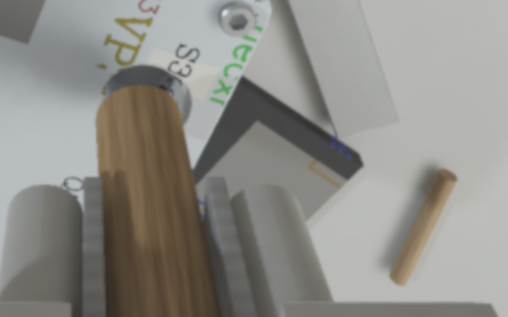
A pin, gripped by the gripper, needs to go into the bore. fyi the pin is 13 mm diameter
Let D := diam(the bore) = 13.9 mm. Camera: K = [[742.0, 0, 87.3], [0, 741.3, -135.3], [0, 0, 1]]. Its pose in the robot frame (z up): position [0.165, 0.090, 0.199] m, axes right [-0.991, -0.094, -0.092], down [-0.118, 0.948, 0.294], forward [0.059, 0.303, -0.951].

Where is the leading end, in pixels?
[138, 119]
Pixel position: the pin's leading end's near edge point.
[134, 85]
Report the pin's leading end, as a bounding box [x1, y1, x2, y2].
[95, 85, 180, 153]
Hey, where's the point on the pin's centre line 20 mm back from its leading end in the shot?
[152, 229]
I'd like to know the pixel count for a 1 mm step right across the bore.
6.1
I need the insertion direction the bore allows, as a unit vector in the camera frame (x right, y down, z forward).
[0.00, -0.33, 0.94]
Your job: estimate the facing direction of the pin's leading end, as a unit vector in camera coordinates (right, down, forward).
[-0.02, -0.37, 0.93]
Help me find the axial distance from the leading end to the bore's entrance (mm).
8.7
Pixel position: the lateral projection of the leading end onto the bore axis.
[146, 140]
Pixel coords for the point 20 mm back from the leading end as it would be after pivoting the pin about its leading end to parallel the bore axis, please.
[148, 223]
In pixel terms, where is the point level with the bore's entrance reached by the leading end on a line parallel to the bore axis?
[134, 85]
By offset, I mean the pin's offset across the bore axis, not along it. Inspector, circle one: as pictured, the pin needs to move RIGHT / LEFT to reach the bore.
Right
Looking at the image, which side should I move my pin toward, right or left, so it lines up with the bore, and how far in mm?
Right, 1.0 mm
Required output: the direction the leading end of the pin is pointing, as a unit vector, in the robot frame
[0.12, -0.07, -0.99]
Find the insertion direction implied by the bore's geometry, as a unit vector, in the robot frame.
[0.09, -0.03, -1.00]
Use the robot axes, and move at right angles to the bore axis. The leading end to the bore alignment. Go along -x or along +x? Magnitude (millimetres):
1.8 mm -x
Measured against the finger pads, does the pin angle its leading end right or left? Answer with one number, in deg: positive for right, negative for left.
-1
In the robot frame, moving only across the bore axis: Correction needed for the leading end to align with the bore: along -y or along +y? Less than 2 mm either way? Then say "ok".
+y
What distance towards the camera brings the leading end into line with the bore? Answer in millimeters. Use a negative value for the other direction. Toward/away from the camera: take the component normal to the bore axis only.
-4.0
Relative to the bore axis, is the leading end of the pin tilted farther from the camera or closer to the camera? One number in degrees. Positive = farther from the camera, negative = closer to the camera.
-3
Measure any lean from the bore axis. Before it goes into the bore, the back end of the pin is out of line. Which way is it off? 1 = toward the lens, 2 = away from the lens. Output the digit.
2
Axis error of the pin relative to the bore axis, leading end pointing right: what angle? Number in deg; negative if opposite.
-1
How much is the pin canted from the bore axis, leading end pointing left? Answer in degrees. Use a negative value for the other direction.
1
